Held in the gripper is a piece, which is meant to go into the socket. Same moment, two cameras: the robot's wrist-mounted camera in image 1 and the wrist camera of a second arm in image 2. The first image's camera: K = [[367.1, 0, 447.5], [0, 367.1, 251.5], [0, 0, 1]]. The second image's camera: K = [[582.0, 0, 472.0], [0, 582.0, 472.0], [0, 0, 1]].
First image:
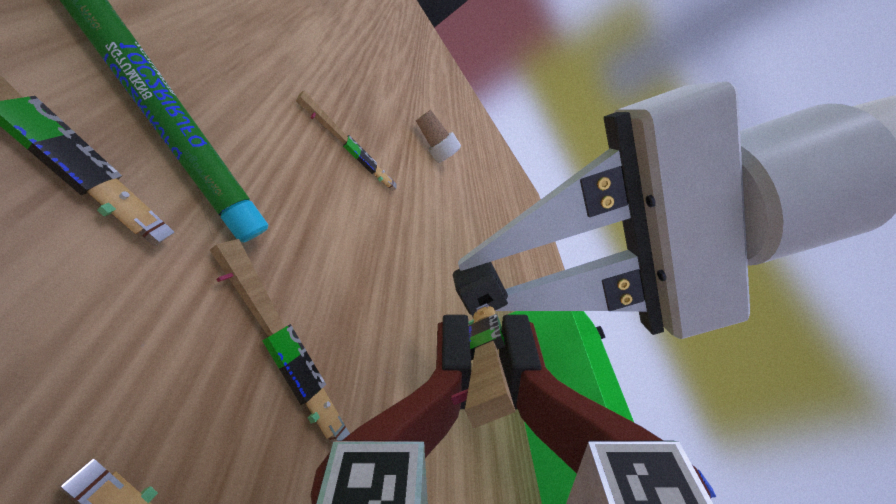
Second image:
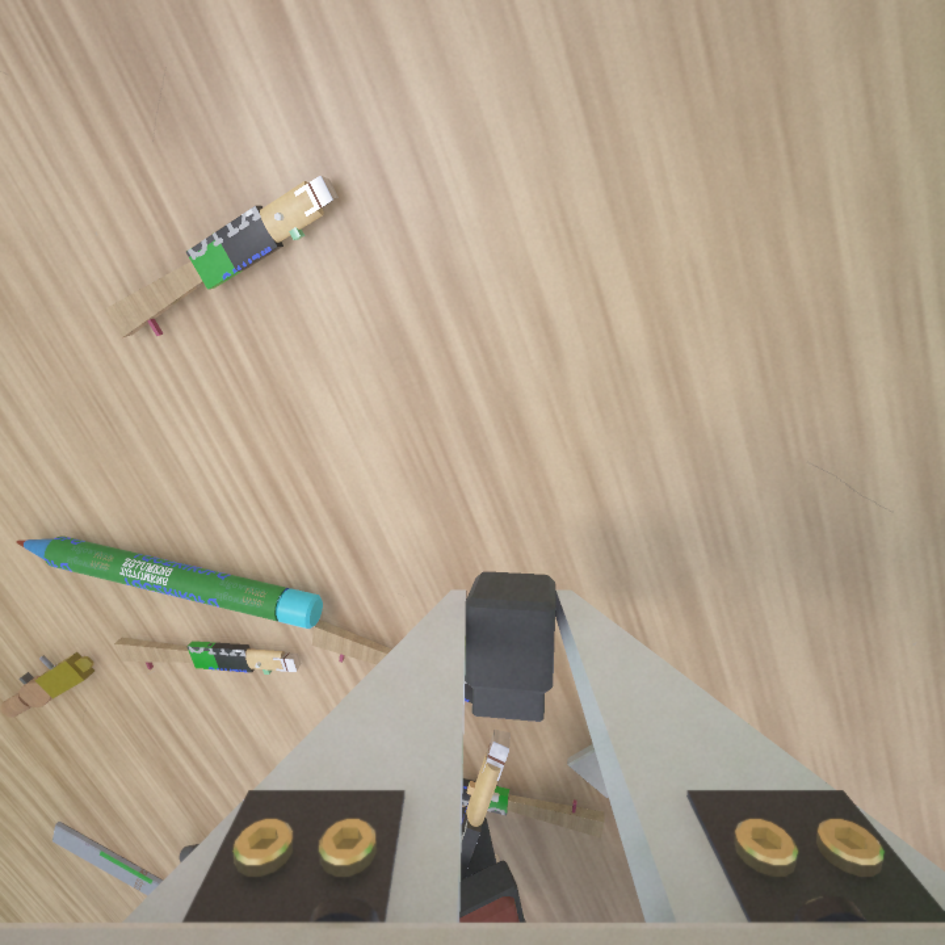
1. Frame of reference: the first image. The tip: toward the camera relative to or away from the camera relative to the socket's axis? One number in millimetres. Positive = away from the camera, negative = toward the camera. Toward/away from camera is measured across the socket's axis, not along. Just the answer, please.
-1.4
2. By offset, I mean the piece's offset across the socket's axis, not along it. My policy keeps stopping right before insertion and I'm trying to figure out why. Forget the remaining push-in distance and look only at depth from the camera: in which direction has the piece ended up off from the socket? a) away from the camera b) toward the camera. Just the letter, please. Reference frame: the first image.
b
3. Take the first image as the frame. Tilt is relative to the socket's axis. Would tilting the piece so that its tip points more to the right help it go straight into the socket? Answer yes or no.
no
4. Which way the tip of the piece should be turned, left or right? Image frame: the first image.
It should be turned to the left.
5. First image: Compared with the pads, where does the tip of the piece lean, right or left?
right
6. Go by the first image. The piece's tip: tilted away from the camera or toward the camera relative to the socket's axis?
away
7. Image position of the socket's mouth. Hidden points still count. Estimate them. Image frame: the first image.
[484, 299]
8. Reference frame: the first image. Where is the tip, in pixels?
[483, 309]
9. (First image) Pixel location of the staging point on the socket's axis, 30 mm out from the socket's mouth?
[499, 339]
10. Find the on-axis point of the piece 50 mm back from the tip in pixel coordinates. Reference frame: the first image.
[486, 357]
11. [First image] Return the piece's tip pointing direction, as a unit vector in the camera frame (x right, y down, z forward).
[0.08, -0.09, 0.99]
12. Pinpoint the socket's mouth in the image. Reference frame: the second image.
[510, 698]
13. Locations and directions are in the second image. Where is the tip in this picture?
[502, 737]
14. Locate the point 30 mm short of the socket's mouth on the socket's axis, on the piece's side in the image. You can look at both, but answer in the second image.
[507, 830]
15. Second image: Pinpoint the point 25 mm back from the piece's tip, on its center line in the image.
[467, 834]
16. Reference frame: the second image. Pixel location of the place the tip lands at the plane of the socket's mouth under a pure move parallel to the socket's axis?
[503, 693]
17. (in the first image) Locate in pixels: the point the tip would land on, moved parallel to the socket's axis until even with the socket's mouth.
[479, 298]
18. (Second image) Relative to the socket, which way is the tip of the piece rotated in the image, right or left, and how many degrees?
Right, 17 degrees
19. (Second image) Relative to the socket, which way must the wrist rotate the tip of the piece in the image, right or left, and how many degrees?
Left, 17 degrees
